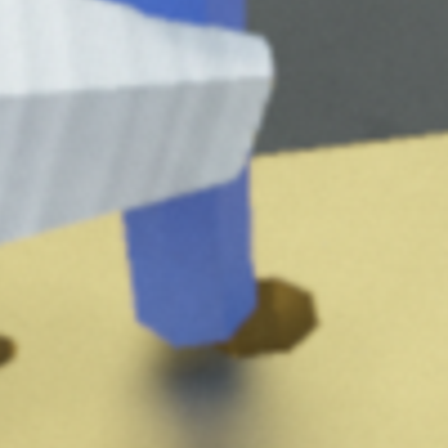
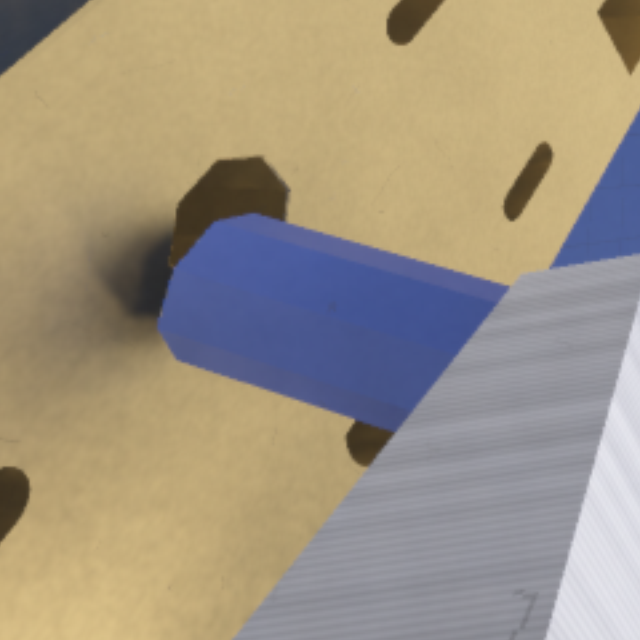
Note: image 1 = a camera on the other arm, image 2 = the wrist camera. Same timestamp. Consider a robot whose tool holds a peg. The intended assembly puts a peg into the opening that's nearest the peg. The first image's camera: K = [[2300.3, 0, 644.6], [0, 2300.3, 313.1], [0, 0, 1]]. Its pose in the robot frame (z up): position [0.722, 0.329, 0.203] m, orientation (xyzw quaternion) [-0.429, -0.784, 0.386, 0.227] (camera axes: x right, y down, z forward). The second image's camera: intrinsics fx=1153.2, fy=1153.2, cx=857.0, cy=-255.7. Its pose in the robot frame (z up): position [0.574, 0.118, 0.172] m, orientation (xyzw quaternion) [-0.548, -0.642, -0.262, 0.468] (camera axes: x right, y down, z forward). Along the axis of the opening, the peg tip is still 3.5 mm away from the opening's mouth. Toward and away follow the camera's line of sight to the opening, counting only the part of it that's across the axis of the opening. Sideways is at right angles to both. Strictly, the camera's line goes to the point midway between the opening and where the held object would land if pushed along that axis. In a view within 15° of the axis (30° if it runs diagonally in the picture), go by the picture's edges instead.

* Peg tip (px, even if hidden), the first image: [192, 297]
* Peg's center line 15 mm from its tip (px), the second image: [346, 324]
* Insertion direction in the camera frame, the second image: [-0.91, 0.11, 0.39]
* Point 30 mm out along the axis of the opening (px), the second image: [470, 241]
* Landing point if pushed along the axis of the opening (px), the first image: [195, 323]
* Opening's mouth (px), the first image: [257, 315]

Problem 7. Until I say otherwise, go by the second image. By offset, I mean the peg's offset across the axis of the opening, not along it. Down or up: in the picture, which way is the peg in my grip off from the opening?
down

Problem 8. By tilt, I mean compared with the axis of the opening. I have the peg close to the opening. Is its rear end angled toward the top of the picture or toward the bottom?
Bottom

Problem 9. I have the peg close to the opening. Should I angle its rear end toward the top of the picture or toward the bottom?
Top
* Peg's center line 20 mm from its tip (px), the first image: [183, 181]
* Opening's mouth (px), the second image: [233, 224]

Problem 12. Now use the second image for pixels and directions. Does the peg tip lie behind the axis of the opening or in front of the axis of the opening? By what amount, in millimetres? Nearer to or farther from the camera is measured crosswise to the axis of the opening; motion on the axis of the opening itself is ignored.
In front, 3.5 mm

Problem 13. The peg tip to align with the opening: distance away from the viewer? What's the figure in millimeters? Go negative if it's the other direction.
3.5

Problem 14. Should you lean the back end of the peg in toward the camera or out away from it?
toward

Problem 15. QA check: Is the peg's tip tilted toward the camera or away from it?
The tip is tilted 14° toward the camera.
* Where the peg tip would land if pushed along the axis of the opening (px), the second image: [184, 279]
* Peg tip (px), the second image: [209, 282]
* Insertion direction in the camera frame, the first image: [-0.04, 0.76, 0.65]
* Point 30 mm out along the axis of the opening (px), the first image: [236, 74]

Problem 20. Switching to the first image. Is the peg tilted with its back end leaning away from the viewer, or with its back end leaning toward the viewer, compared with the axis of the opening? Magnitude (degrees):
Toward, 17°

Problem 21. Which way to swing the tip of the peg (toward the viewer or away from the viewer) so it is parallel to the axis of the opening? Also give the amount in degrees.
Toward, 17°
